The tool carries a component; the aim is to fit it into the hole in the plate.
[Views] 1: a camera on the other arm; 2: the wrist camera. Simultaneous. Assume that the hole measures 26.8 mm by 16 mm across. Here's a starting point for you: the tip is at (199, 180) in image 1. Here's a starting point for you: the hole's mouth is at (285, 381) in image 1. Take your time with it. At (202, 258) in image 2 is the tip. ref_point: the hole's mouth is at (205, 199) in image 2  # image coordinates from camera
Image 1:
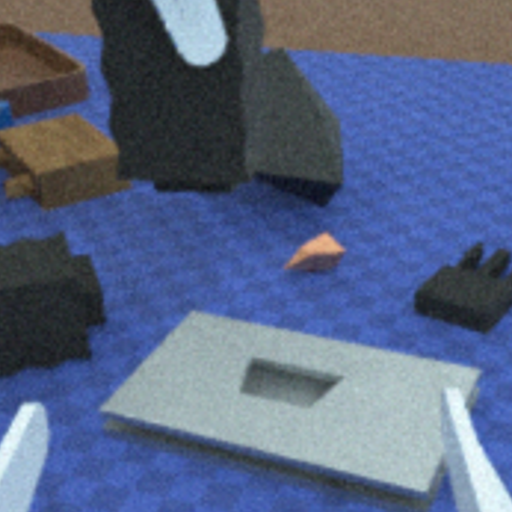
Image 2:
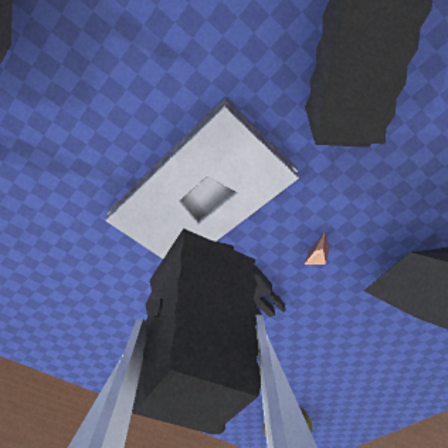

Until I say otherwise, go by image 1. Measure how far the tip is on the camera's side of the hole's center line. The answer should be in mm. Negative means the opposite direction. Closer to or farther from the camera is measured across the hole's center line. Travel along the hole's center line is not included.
4.9
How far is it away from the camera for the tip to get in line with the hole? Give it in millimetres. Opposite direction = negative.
4.9
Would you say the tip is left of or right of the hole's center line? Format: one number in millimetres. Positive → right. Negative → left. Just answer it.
-17.2
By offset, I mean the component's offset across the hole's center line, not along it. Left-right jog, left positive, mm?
-17.2 mm
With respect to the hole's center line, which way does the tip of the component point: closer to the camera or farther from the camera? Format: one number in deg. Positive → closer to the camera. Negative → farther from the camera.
-1
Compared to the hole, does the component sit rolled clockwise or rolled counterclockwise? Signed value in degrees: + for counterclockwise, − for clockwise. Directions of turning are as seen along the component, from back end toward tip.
15
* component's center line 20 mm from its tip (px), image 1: (191, 93)
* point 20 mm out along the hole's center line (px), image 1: (282, 316)
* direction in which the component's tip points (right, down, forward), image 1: [0.04, 0.84, 0.54]
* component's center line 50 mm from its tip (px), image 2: (195, 376)
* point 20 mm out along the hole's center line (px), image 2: (204, 225)
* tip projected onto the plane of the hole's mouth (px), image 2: (205, 167)
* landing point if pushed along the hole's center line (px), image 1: (219, 397)
